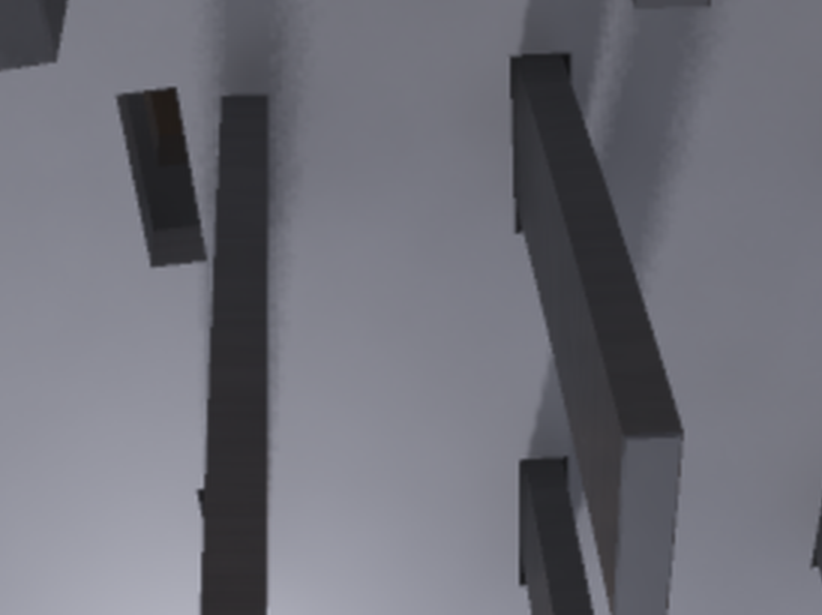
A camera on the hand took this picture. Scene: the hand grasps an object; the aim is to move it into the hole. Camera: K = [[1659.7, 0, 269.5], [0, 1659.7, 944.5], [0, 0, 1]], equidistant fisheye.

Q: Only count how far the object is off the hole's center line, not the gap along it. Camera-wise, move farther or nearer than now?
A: Farther

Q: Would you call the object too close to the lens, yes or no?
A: Yes

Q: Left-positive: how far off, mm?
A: -6.3 mm

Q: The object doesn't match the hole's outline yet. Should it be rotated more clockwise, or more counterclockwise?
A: It should be rotated more counterclockwise.
